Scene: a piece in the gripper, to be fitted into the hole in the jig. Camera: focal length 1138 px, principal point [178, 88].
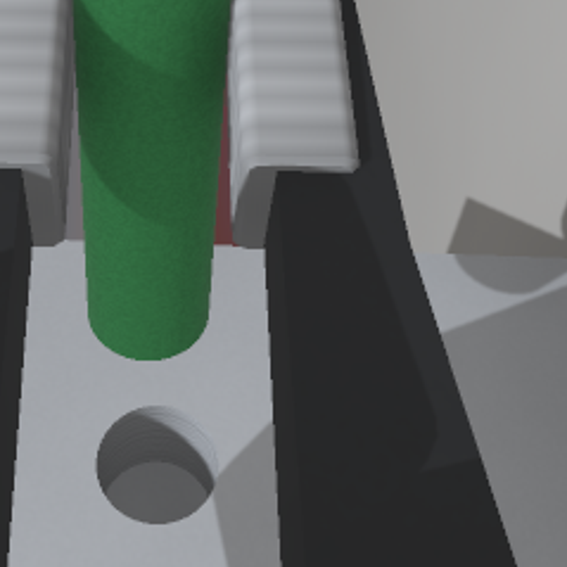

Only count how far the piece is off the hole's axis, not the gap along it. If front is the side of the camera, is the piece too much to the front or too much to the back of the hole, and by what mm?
Too much to the back, 3 mm.
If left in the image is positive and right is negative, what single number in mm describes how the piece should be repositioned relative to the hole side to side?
-1 mm
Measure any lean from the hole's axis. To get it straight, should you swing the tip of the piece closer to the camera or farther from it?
farther
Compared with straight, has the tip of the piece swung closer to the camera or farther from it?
closer
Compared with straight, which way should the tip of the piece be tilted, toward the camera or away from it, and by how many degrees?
Away from the camera, 6°
